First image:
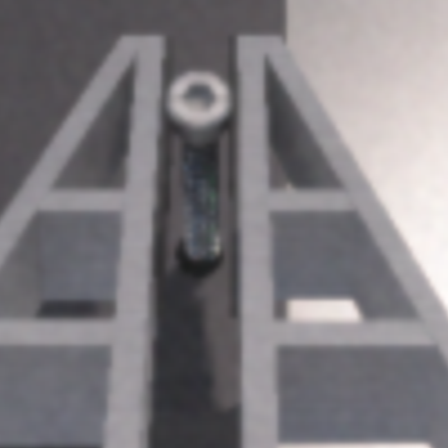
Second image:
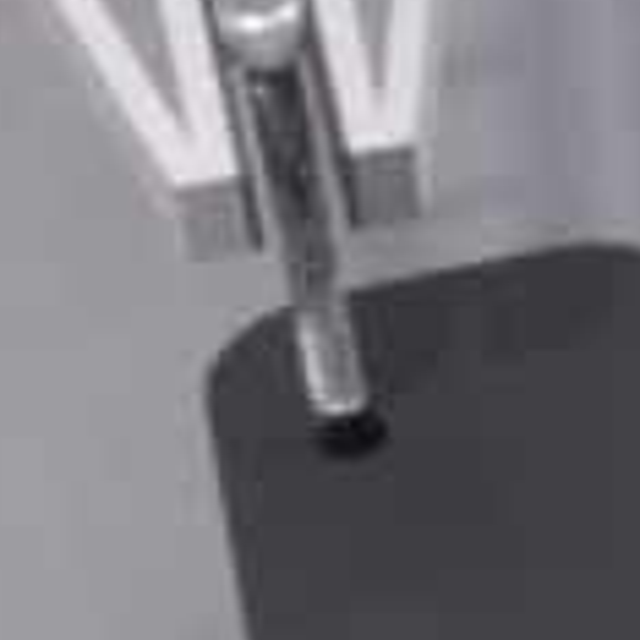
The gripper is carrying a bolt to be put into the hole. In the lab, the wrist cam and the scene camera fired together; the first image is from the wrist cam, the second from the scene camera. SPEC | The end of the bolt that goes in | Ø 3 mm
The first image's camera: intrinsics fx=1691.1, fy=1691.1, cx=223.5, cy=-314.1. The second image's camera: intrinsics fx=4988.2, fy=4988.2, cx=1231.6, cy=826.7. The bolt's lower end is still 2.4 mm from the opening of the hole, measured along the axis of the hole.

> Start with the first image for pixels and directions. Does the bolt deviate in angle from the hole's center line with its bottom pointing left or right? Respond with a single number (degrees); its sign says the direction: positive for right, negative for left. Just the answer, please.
2
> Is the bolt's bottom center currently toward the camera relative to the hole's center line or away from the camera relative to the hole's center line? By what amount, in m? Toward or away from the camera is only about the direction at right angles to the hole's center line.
0.0003 m toward
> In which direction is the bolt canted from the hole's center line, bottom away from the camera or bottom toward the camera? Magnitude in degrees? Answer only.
4 degrees away
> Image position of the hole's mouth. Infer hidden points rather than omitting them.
(199, 254)
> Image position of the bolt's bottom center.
(202, 244)
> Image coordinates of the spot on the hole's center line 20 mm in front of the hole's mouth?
(206, 128)
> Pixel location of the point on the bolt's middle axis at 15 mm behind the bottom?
(200, 162)
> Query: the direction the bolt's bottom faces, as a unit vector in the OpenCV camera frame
[0.00, 0.67, 0.74]
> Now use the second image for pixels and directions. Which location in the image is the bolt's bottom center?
(338, 400)
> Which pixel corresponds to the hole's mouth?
(350, 436)
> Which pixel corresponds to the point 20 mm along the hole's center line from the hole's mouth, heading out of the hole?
(277, 143)
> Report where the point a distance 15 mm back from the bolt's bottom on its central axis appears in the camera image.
(291, 168)
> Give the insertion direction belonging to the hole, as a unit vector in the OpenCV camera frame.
[0.07, 0.72, 0.69]
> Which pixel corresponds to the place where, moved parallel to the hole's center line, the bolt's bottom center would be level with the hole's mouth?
(346, 433)
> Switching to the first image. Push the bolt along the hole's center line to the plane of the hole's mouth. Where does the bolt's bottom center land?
(201, 258)
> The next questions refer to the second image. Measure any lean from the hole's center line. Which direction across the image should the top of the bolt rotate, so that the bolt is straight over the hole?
Left
